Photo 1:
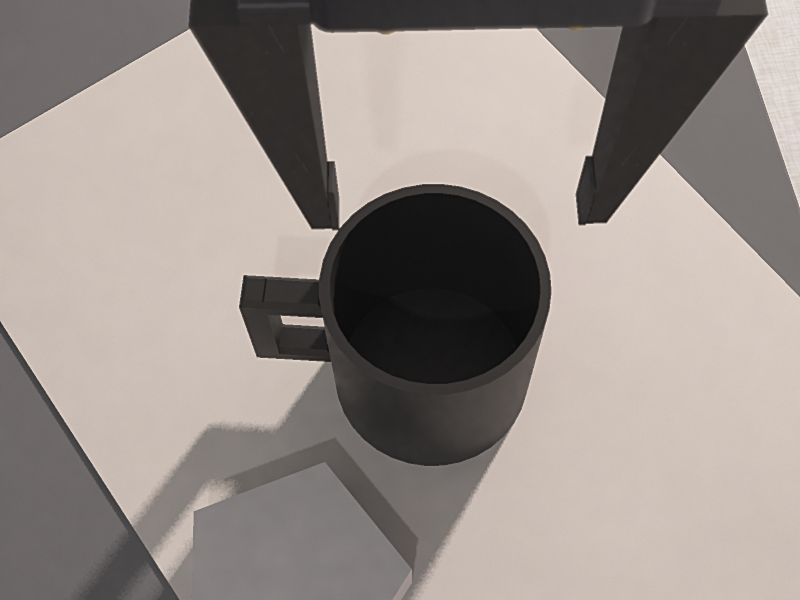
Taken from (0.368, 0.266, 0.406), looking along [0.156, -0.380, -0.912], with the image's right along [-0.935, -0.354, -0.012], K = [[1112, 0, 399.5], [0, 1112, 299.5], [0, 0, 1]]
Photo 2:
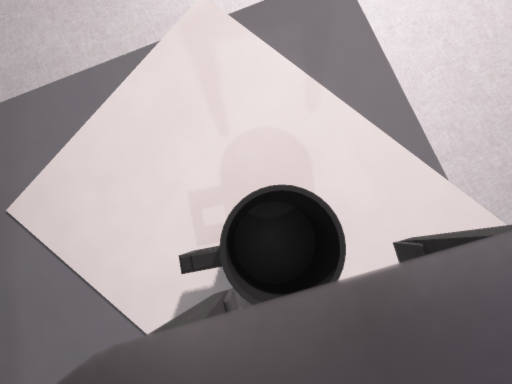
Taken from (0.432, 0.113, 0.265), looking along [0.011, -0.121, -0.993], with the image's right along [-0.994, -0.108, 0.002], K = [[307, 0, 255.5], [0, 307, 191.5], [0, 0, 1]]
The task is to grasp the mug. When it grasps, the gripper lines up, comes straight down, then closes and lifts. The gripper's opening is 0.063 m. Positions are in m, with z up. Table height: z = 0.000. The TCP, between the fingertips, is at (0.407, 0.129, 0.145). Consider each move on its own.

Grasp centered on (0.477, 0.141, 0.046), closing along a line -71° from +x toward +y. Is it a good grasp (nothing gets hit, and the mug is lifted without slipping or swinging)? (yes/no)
yes

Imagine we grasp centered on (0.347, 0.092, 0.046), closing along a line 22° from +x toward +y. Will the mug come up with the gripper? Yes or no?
No

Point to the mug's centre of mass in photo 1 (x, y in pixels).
(415, 337)
